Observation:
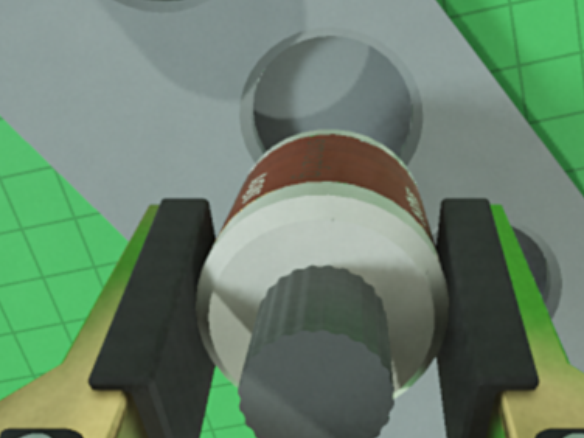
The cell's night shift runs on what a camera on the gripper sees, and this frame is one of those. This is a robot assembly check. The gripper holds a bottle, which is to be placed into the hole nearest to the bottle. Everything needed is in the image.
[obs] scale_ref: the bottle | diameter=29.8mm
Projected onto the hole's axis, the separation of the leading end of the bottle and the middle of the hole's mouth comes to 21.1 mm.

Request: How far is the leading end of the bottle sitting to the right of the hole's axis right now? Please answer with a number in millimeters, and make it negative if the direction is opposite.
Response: 2.2
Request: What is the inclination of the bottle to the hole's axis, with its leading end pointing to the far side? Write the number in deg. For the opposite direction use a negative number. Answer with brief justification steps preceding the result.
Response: If it were straight, the bottle would be seen about 26° from end-on
It's seen about 24° from end-on
Its tail end leans 26 - 24 = 2° to the near side, so its leading end points to the far side
=> 2
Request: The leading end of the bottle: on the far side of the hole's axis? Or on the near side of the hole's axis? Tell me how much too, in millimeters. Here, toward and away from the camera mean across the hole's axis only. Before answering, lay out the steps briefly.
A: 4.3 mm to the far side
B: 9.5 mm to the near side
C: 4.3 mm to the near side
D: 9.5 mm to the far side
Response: Leading end at (330, 213), hole at (331, 119)
Gap along the axis ≈ 21.1 mm
Pushed straight in, it lands at (335, 166)
Its miss has a component of 45.6 px to the far side
Scale that way ≈ 4.8 px/mm
Offset = 45.6 / 4.8 = 9.5 mm
=> D
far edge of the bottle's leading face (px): (320, 282)
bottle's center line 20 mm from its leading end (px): (325, 275)
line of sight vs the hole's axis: 17°
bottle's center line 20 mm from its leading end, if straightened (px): (323, 279)
